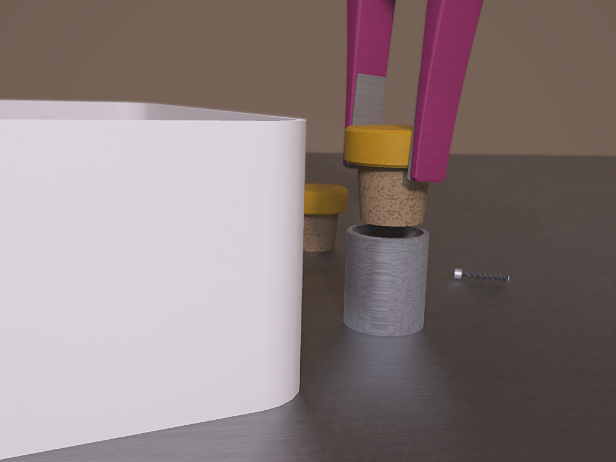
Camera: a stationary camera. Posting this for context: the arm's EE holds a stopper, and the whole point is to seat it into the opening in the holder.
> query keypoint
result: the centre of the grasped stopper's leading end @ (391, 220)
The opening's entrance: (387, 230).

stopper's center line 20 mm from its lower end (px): (394, 162)
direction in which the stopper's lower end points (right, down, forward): [-0.01, 0.98, 0.21]
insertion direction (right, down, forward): [-0.03, 0.98, 0.20]
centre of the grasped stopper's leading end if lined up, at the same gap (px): (388, 219)
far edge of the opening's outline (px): (388, 224)
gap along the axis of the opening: 3.8 mm
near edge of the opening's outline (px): (387, 237)
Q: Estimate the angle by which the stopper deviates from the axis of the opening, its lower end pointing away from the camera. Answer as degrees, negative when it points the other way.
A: 1
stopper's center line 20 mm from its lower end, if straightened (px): (394, 162)
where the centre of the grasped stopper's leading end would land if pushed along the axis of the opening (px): (391, 231)
